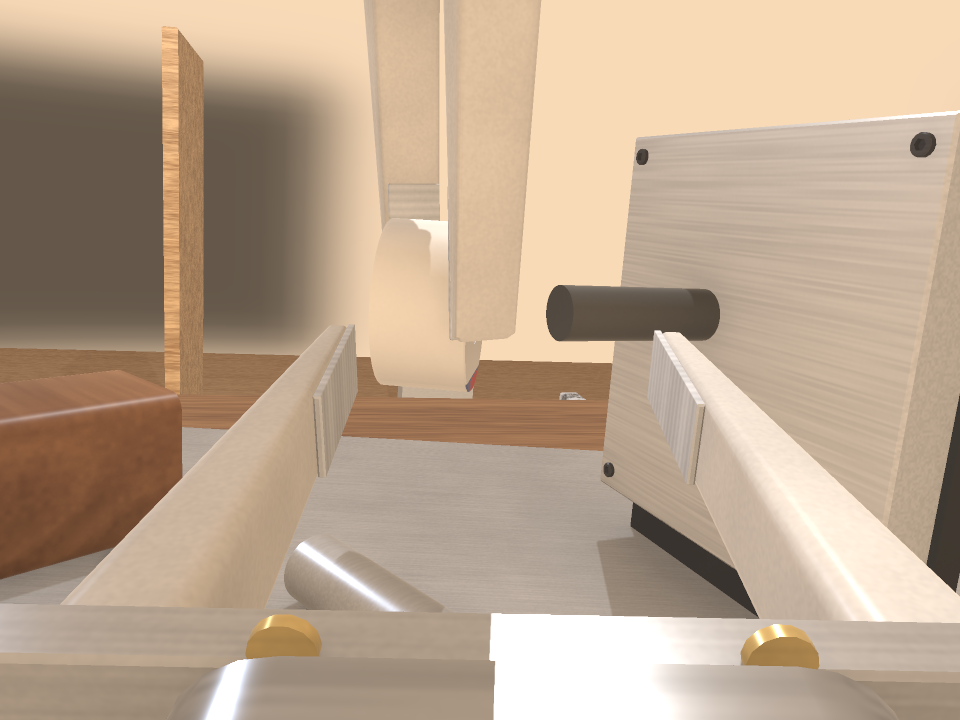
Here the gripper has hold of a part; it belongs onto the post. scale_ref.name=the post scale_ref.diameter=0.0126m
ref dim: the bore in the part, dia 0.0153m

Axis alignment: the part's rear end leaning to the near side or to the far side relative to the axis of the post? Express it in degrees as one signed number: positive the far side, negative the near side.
29

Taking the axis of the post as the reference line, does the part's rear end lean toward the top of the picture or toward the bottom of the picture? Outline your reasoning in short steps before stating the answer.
Leading end at [477, 308]
10 mm back along its center line: [431, 305]
If it were straight, that would be at [433, 308]
The difference has a component of 2.9 px toward the top of the picture
At about 4.68 px/mm, that's 2.9 / 4.68 = 0.6 mm
Its rear end leans asin(0.6 / 10) = 3° that way, so its leading end points toward the bottom of the picture
Answer: Up

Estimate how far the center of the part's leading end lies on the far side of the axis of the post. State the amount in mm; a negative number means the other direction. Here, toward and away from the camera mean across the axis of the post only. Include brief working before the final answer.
Leading end at [477, 308], post at [559, 313]
Gap along the axis ≈ 19.4 mm
Pushed straight on, it lands at [556, 309]
Its miss has a component of 3.2 px to the far side
Scale that way ≈ 2.15 px/mm
Offset = 3.2 / 2.15 = 1.5 mm
Answer: 1.5
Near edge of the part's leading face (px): [467, 305]
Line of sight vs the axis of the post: 61 degrees
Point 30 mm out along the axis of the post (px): [432, 311]
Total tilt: 29 degrees
